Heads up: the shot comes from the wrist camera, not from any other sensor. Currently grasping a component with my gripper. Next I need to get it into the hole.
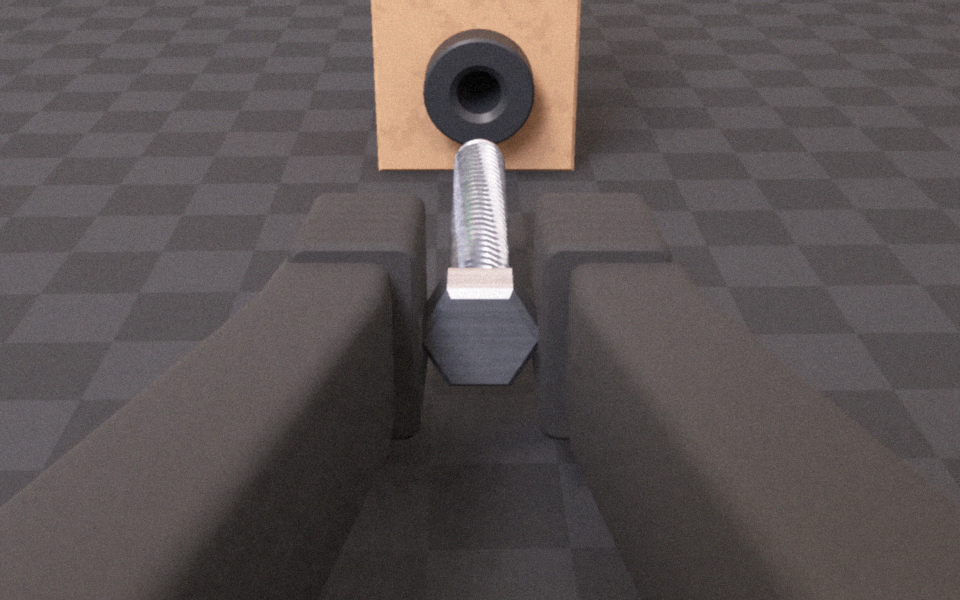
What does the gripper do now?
It's lined up and straight, so slide it straight in.
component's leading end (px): (479, 161)
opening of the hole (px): (478, 94)
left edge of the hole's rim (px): (456, 94)
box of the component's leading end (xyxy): [455, 138, 503, 184]
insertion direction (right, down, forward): [0.00, -0.46, 0.89]
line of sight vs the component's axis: 20.4°
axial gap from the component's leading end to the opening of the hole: 26.5 mm
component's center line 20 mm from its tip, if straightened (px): (479, 231)
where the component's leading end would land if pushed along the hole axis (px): (479, 95)
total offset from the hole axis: 0.1 mm
